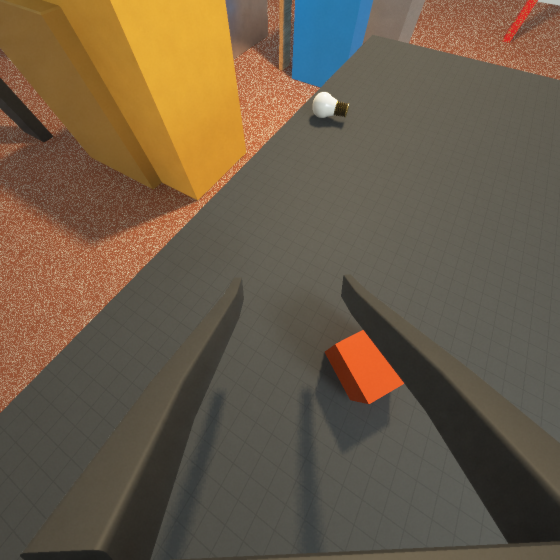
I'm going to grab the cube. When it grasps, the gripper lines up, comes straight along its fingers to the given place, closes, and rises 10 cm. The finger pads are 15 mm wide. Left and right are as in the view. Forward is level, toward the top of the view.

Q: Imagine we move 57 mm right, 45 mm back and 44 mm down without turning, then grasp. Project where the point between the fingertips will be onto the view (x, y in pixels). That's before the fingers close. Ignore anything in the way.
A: (372, 371)

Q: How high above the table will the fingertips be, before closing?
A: 25 mm

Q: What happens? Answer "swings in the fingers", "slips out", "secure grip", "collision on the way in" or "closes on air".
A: secure grip

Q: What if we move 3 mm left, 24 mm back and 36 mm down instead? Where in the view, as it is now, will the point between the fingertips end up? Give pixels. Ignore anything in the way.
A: (286, 338)

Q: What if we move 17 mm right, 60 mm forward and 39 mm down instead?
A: (307, 242)

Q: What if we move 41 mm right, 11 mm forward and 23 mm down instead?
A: (347, 285)

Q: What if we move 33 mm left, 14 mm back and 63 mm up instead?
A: (202, 249)
